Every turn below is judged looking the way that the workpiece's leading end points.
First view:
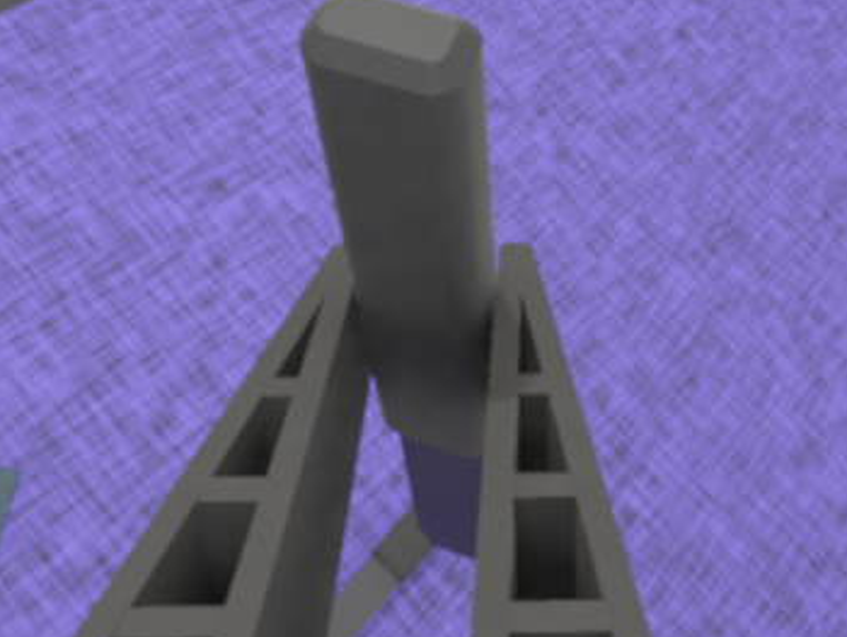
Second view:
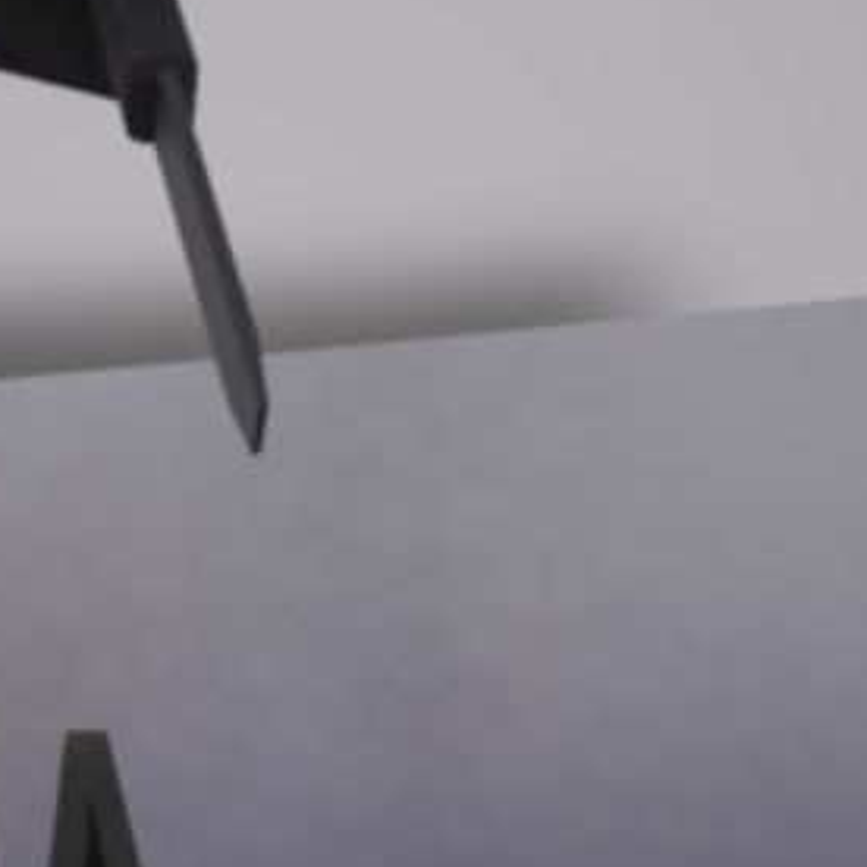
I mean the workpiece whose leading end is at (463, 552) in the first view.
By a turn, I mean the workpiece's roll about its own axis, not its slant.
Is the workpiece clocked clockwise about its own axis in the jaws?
yes
